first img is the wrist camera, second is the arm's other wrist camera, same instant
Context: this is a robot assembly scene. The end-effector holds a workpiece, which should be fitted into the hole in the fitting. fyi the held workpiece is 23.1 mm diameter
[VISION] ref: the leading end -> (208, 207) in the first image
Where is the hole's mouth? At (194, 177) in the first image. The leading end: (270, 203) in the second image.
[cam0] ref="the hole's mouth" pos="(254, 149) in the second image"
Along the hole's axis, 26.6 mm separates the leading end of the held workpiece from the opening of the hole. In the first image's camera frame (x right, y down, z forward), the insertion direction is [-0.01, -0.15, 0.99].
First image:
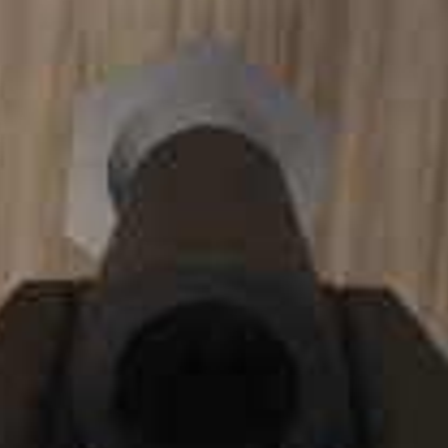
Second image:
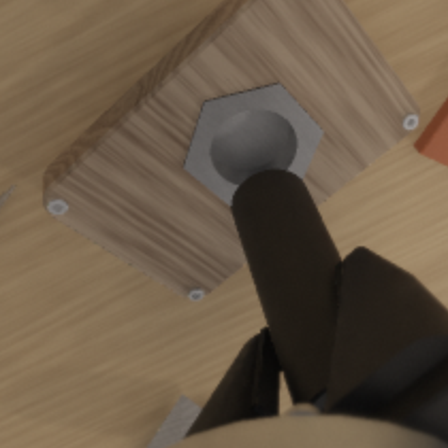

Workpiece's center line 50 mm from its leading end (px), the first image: (206, 308)
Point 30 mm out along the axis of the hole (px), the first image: (191, 215)
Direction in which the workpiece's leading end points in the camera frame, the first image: [-0.01, -0.16, 0.99]
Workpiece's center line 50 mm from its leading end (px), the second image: (319, 325)
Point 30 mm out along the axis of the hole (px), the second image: (277, 203)
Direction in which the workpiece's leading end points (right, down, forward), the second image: [-0.28, -0.65, 0.71]
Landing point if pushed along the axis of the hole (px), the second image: (251, 155)
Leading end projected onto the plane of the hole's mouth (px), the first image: (208, 174)
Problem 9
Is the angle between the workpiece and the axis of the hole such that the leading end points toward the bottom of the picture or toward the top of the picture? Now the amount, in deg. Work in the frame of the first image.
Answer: 0°
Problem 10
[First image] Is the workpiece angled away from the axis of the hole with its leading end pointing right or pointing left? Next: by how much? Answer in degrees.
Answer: 0°
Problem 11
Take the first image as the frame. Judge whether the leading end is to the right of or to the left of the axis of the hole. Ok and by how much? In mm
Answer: Right, 2 mm
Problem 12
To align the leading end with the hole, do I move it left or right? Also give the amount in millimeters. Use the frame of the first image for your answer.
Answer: Left, 2 mm
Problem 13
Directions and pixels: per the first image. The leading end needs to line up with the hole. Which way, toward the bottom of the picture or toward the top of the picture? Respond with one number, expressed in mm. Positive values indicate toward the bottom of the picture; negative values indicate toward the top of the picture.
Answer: 0
